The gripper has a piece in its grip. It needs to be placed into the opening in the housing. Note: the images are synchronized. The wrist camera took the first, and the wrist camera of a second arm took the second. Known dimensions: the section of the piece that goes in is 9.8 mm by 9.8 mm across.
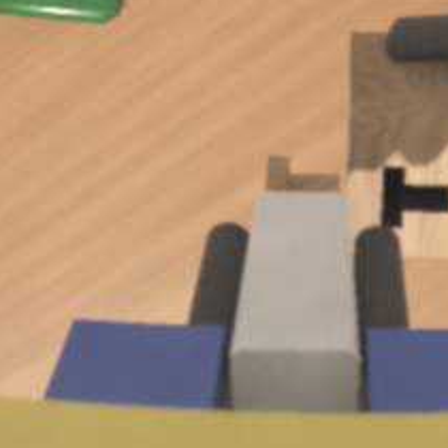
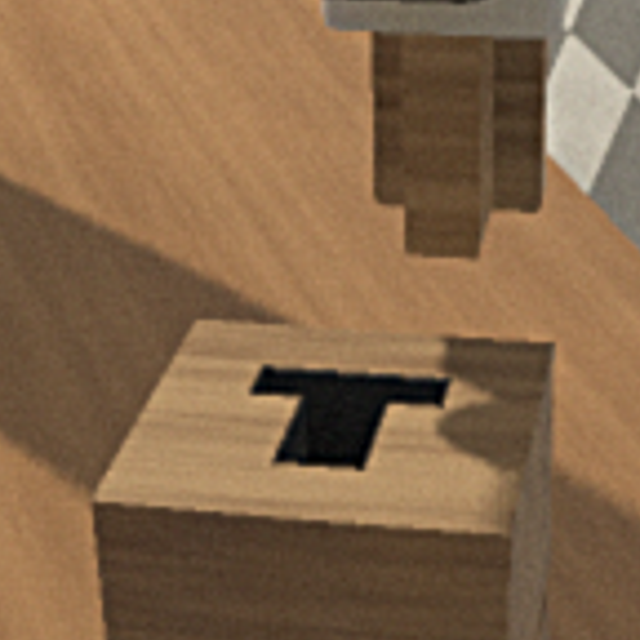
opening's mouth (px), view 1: [416, 198]
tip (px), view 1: [304, 186]
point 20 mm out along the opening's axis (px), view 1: [425, 273]
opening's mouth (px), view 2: [337, 417]
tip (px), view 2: [453, 223]
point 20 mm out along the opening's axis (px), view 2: [328, 44]
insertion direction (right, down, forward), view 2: [-0.01, 0.92, 0.39]
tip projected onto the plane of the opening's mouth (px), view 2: [453, 290]
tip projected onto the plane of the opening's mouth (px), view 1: [305, 172]
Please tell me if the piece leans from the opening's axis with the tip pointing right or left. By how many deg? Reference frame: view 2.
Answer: right, 0.2 degrees
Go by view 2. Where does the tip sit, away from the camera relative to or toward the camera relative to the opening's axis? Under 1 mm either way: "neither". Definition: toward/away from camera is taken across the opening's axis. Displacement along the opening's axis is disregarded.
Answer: away
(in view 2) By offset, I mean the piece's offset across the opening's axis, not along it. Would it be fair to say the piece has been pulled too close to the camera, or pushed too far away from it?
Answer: pushed
